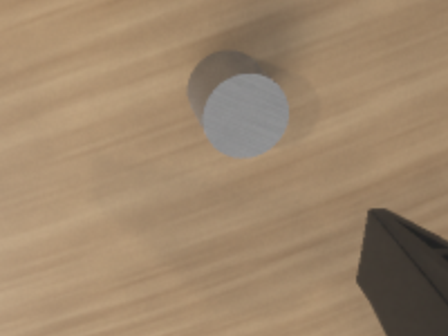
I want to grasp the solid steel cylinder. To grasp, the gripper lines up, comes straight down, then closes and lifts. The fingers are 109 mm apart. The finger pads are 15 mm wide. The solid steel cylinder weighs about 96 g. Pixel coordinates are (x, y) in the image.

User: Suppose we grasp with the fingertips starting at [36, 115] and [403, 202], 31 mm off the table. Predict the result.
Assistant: The fingers miss it, and close on air.
